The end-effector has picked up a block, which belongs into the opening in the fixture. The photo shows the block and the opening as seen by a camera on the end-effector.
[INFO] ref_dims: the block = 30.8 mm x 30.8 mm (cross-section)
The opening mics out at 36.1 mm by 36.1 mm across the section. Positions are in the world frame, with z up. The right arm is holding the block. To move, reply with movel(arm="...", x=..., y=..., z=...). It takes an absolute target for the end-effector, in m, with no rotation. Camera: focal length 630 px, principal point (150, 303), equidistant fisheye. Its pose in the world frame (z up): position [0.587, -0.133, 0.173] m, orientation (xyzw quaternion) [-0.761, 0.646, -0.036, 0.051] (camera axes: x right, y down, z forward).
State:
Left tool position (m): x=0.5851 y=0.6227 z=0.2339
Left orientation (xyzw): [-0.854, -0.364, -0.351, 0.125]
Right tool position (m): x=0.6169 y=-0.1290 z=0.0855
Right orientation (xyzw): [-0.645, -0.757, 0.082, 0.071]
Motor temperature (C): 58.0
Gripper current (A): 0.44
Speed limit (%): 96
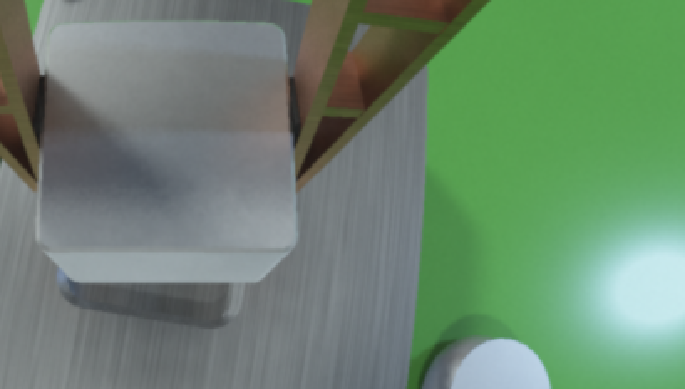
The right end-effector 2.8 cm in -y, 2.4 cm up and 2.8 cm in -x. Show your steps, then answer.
Now at x=0.6169 y=-0.1290 z=0.0855
Move by x=-0.0280 y=-0.0280 z=0.0240
x: 0.6169 - 0.0280 = 0.5889
y: -0.1290 - 0.0280 = -0.1570
z: 0.0855 + 0.0240 = 0.1095
So: movel(arm="right", x=0.5889, y=-0.1570, z=0.1095)
